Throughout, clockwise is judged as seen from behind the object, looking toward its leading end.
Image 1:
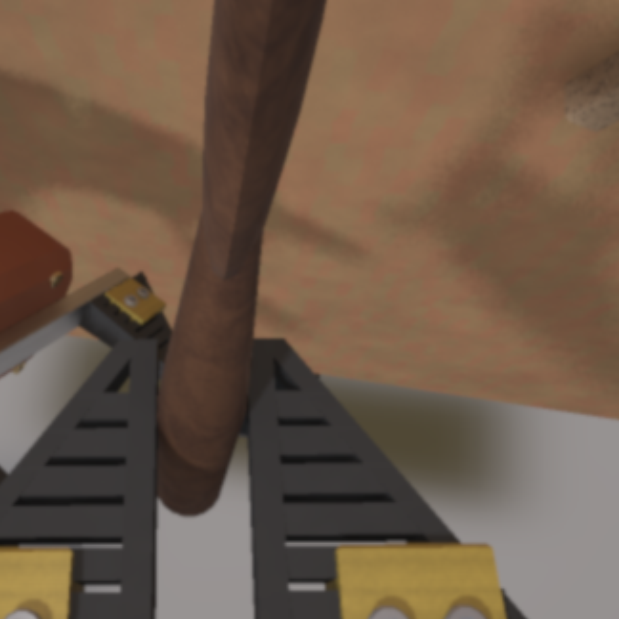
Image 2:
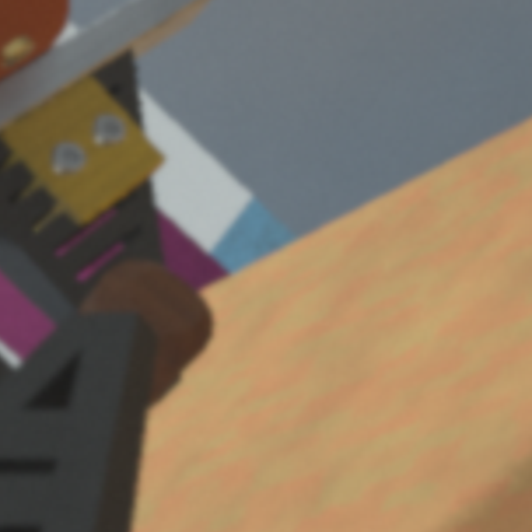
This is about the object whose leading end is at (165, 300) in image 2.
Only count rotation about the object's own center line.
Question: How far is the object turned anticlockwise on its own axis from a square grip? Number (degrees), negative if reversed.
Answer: -9
